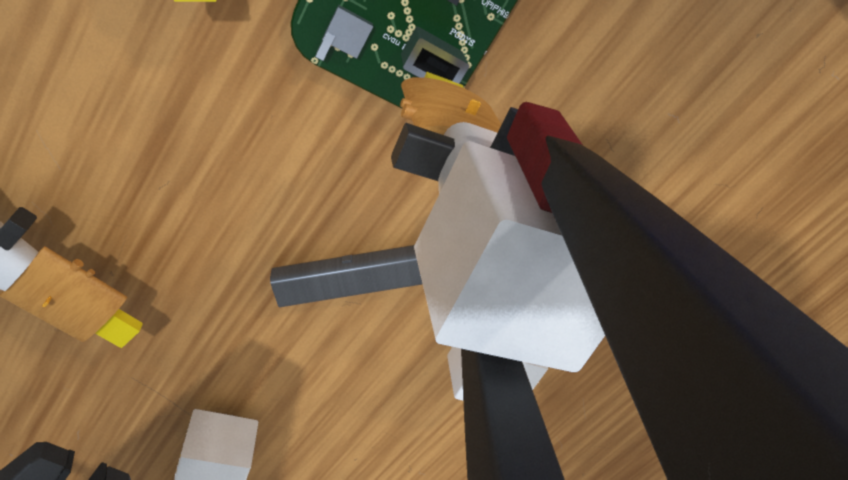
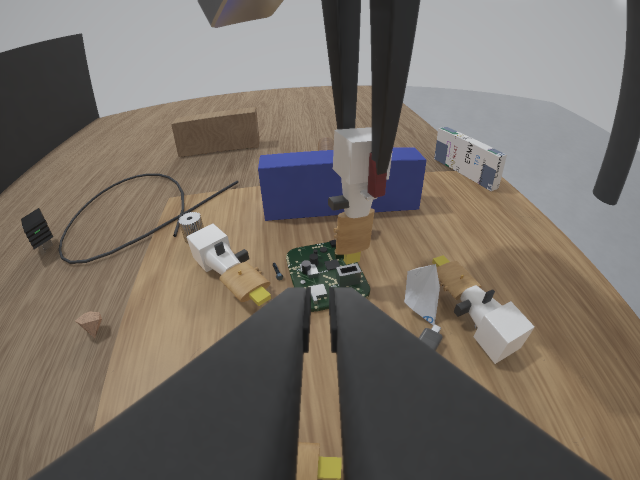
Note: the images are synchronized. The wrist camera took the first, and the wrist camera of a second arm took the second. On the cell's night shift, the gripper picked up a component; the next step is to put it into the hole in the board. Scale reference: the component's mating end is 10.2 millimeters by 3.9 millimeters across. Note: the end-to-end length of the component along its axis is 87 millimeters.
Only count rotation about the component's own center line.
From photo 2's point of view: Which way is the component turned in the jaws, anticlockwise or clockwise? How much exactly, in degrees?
clockwise, 5°
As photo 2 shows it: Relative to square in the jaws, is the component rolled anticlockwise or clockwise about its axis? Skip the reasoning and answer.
clockwise
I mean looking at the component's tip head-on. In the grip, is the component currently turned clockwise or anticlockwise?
anticlockwise
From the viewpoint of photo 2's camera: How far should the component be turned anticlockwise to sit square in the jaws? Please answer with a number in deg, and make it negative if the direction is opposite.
5
